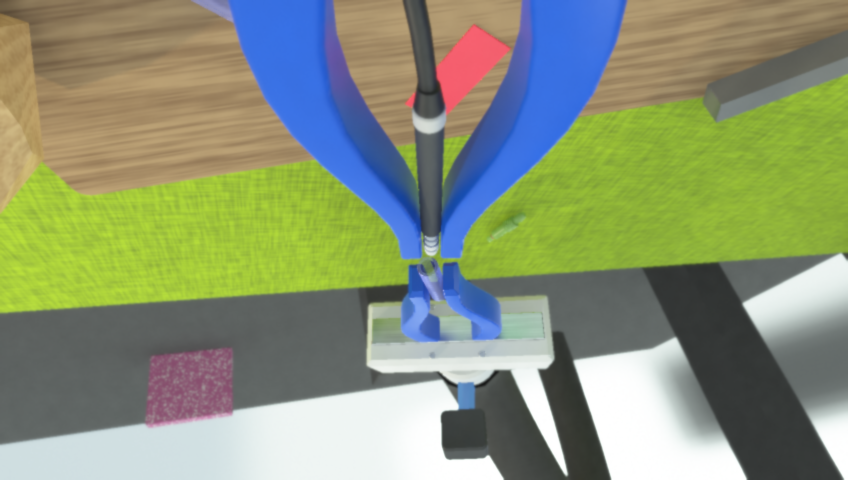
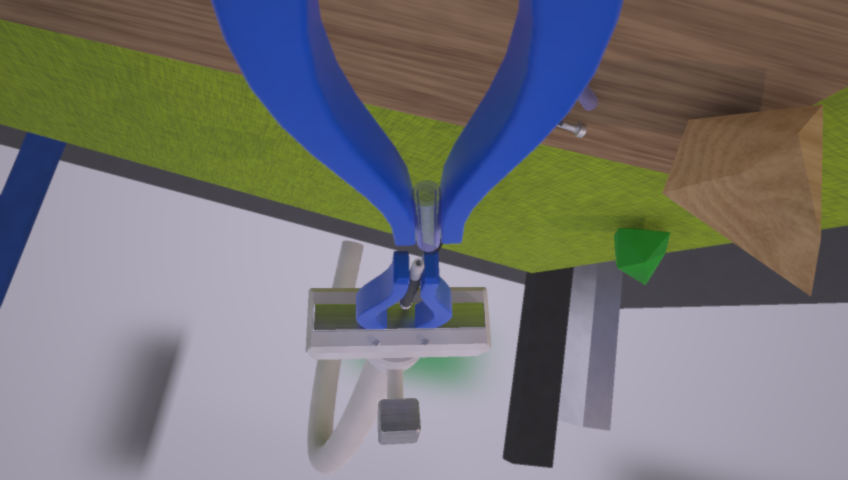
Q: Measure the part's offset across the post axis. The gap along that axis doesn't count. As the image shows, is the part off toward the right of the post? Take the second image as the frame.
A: Yes
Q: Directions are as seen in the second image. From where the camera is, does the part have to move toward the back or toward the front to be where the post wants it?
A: front
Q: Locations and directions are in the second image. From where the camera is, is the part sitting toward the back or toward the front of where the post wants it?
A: back
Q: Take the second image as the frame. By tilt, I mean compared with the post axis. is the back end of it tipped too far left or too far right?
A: left
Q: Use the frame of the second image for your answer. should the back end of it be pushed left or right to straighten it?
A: right
